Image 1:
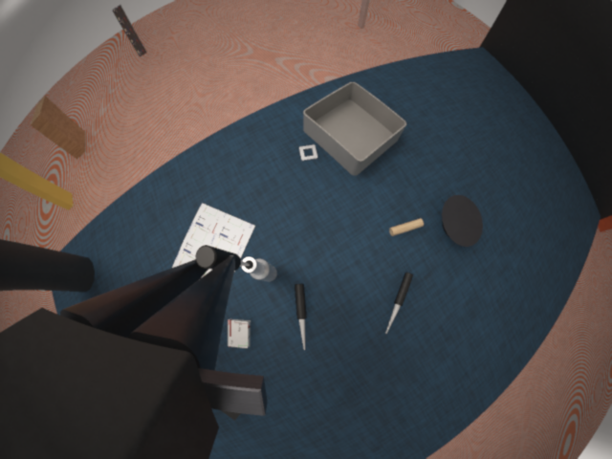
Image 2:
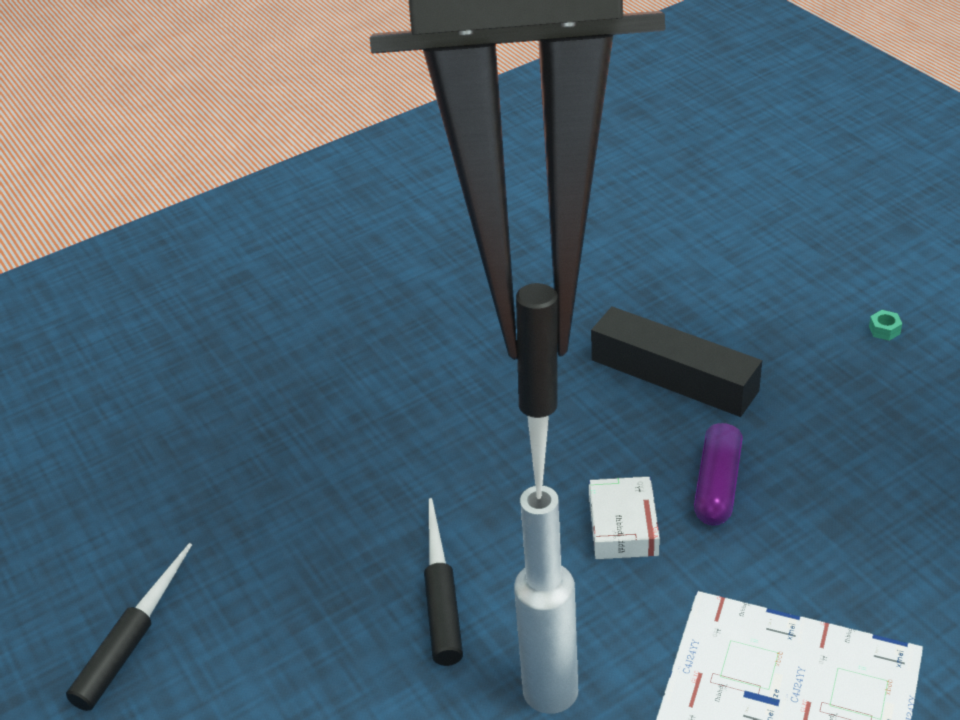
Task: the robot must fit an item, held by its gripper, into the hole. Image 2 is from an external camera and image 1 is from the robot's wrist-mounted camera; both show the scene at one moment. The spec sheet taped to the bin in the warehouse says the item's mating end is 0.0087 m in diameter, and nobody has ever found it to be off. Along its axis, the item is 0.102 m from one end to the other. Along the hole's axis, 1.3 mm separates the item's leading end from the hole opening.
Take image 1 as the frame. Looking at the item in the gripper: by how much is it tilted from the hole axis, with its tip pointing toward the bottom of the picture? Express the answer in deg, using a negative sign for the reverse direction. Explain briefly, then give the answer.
Tip at (248, 264)
50 mm back along its center line: (232, 261)
If it were straight, that would be at (234, 258)
The difference has a component of 3.3 px toward the bottom of the picture
At about 1.22 px/mm, that's 3.3 / 1.22 = 2.7 mm
Its tail end leans asin(2.7 / 50) = 3° that way, so its tip points toward the top of the picture
Answer: -3

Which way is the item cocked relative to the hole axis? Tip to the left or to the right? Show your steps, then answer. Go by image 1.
Tip at (248, 264)
50 mm back along its center line: (232, 261)
If it were straight, that would be at (234, 258)
The difference has a component of 2.1 px to the left
At about 1.16 px/mm, that's 2.1 / 1.16 = 1.8 mm
Its tail end leans asin(1.8 / 50) = 2° that way, so its tip points to the right
Answer: right
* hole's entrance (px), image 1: (248, 264)
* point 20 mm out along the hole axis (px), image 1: (244, 262)
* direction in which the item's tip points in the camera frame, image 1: [0.04, 0.19, 0.98]
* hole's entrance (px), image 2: (539, 499)
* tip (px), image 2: (538, 497)
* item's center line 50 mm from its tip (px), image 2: (537, 403)
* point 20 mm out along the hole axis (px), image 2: (537, 465)
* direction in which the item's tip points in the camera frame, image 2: [0.04, 0.77, 0.63]
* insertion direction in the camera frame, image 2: [0.07, 0.73, 0.67]
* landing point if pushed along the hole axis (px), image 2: (539, 499)
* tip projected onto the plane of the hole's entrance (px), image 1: (248, 264)

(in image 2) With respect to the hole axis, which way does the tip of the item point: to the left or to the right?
left
